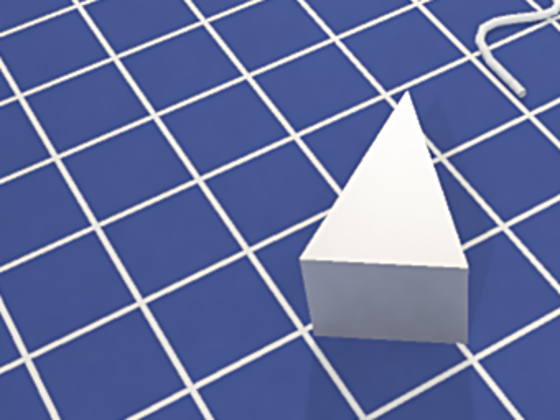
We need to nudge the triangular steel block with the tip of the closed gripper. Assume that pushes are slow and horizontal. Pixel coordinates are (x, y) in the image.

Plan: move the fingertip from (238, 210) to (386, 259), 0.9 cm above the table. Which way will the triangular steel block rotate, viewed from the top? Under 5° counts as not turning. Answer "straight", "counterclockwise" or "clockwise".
straight
